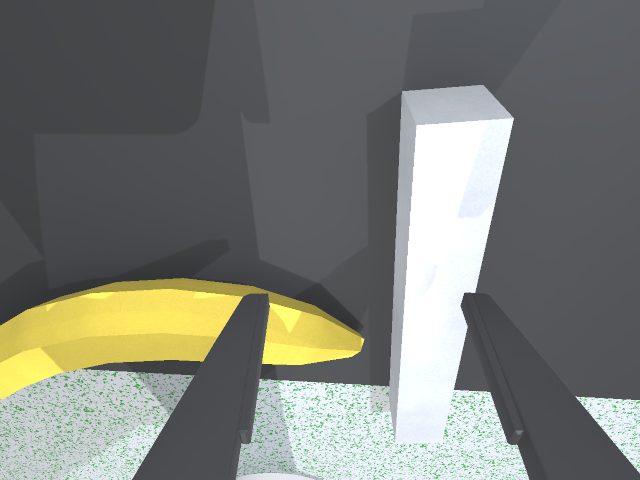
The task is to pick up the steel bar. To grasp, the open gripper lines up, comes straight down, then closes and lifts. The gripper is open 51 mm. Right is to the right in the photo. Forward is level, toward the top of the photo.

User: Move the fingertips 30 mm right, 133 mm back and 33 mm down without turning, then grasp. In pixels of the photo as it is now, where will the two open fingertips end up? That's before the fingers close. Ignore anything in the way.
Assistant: (350, 425) and (447, 425)

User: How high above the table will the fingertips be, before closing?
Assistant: 10 mm

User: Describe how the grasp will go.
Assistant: The fingers miss it, and close on air.
